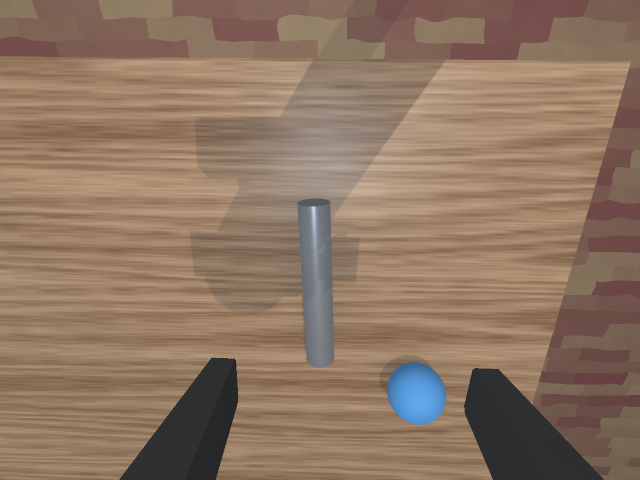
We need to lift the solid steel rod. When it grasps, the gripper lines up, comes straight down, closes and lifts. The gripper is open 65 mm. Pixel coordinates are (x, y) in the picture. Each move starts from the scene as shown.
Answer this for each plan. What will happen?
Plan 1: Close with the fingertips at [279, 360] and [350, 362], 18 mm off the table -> It slips out of the fingers as they lift.
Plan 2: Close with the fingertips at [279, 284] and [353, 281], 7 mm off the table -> It's held firmly, and lifts cleanly.
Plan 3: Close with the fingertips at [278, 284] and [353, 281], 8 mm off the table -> It's held firmly, and lifts cleanly.
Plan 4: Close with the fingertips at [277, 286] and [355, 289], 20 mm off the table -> It slips out of the fingers as they lift.
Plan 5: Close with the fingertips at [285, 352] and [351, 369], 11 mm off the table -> It slips out as the fingers close.
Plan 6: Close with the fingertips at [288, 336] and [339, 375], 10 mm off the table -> It slips out as the fingers close.
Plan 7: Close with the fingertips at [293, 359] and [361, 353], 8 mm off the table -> It swings in the fingers, since they grip too far from its center of mass.
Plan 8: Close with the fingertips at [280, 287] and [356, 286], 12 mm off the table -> It's held firmly, and lifts cleanly.
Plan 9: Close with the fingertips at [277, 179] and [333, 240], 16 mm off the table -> A finger hits the solid steel rod on the way in.
